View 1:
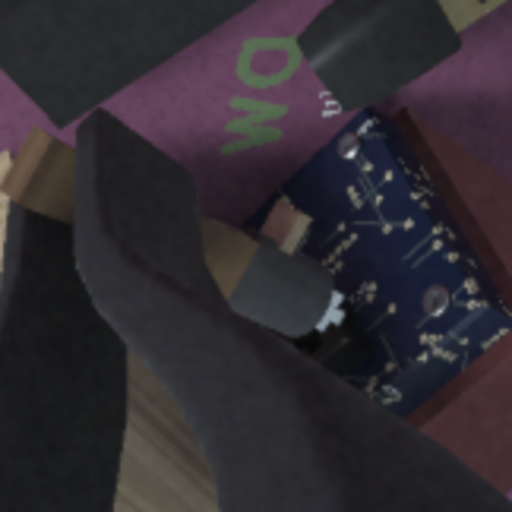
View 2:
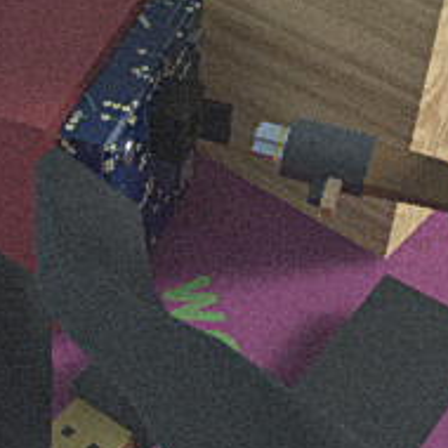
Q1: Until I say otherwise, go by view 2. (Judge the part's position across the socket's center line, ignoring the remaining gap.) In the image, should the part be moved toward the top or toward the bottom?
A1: Bottom

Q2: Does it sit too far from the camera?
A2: No.

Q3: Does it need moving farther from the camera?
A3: Yes.

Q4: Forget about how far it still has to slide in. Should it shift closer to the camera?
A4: No
